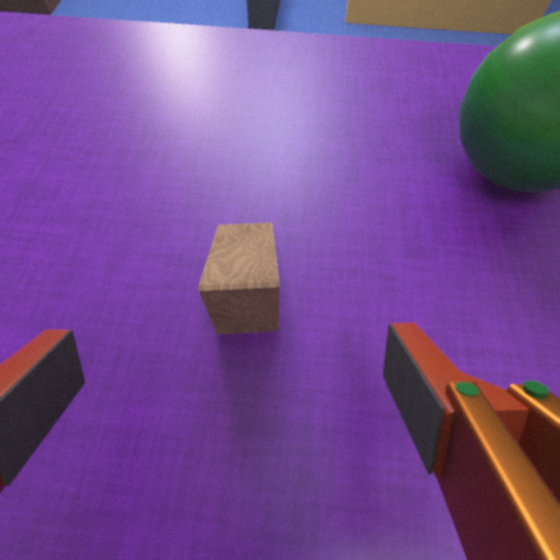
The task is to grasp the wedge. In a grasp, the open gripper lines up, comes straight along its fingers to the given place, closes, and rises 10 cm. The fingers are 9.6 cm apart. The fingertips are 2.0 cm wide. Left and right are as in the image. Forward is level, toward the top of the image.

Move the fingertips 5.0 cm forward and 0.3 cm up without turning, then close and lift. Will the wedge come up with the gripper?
No

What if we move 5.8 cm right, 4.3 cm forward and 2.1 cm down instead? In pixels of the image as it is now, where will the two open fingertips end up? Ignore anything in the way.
(268, 272) and (495, 268)

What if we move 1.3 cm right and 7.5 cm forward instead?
(159, 178) and (393, 175)
